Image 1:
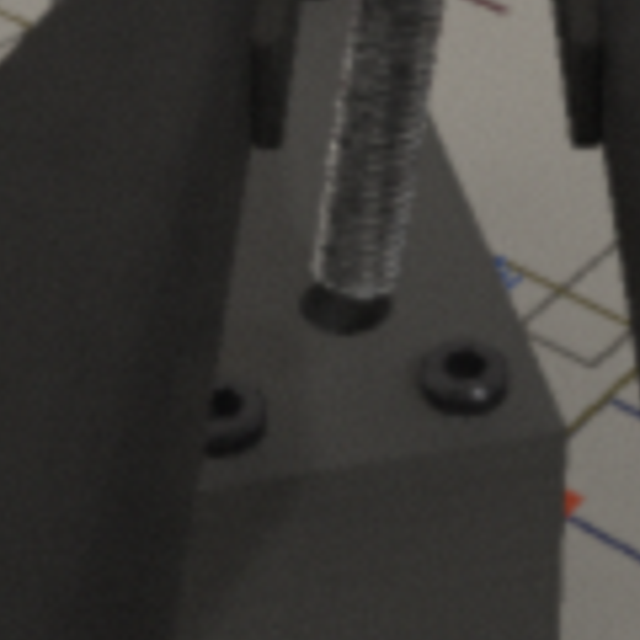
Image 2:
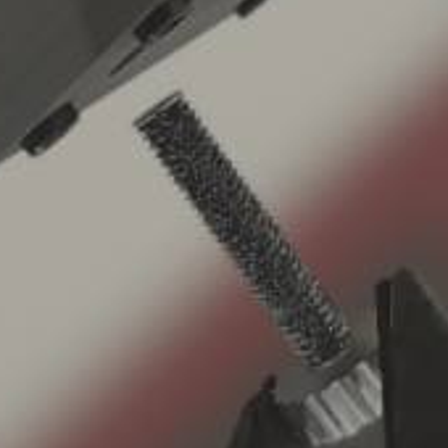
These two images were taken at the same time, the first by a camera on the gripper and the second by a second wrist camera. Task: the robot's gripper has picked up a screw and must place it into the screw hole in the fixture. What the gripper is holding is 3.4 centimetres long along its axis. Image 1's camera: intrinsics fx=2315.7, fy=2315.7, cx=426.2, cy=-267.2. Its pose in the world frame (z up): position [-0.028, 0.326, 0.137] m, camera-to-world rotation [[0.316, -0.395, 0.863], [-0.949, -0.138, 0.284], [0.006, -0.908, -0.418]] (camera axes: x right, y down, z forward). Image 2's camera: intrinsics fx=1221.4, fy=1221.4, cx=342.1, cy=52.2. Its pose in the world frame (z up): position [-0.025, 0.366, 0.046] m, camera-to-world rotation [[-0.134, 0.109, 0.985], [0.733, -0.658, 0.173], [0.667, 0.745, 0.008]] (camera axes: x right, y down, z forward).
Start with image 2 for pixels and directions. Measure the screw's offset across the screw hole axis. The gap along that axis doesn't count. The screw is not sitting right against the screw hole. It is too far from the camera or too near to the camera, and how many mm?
Too near to the camera, by 3.3 mm.
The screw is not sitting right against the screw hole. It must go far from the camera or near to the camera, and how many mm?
Far from the camera, by 3.3 mm.
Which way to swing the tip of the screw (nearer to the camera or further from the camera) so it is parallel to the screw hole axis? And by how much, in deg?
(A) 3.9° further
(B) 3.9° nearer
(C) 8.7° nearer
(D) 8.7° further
D
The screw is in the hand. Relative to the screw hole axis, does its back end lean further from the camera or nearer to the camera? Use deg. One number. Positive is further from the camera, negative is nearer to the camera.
8.7
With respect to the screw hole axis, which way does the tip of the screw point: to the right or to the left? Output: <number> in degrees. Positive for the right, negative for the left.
6.3
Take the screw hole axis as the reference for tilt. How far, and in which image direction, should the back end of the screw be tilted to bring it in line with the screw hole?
6.3° to the right
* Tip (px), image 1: (354, 275)
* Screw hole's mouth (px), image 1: (345, 304)
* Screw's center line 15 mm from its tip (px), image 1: (387, 75)
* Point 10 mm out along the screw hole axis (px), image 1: (344, 185)
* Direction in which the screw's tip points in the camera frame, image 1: [-0.15, 0.94, 0.31]
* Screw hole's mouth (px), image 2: (133, 54)
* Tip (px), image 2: (155, 106)
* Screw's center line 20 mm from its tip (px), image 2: (277, 276)
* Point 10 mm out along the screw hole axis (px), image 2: (203, 131)
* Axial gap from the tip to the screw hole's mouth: 5.4 mm
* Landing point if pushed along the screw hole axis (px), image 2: (117, 63)
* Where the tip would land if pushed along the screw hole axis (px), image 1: (355, 339)
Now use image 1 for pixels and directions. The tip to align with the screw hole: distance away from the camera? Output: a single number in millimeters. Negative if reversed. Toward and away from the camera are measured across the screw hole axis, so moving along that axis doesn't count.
3.7
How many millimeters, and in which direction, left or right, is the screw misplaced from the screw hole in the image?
0.6 mm, right
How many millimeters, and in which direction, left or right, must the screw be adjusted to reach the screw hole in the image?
0.6 mm, left
